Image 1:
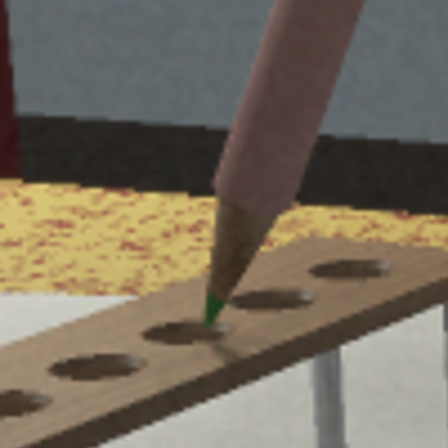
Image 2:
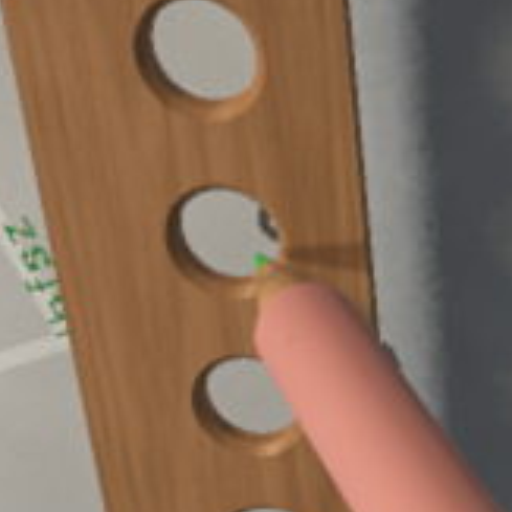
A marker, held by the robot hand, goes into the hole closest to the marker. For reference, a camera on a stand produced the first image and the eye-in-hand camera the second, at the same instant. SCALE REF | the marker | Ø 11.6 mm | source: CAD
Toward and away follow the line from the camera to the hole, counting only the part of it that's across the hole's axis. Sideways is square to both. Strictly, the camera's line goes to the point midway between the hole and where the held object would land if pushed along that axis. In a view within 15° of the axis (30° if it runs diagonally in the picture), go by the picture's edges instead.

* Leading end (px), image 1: [206, 325]
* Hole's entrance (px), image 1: [189, 332]
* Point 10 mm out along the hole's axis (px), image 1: [184, 265]
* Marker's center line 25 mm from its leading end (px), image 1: [259, 176]
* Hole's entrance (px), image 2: [225, 243]
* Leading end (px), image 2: [258, 257]
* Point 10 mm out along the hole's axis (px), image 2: [208, 279]
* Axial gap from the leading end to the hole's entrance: 2 mm
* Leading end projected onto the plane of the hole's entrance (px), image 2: [260, 251]
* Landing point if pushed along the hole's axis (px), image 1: [207, 336]

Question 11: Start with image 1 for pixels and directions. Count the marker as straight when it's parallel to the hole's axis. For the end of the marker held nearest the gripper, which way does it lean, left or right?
right

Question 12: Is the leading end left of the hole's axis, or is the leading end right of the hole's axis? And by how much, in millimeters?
3 mm right

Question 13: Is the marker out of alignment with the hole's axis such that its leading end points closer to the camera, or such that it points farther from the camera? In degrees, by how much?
15° farther

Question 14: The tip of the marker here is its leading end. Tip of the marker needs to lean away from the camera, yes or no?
No

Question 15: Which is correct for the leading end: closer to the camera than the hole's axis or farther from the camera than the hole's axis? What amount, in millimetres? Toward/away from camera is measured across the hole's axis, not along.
3 mm closer

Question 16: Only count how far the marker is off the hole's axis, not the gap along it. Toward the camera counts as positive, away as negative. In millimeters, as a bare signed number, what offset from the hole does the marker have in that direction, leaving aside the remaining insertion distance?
3

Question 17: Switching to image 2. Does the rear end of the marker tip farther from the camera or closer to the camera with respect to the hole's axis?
Closer

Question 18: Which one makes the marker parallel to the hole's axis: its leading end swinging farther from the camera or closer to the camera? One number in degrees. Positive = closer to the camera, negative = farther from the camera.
14
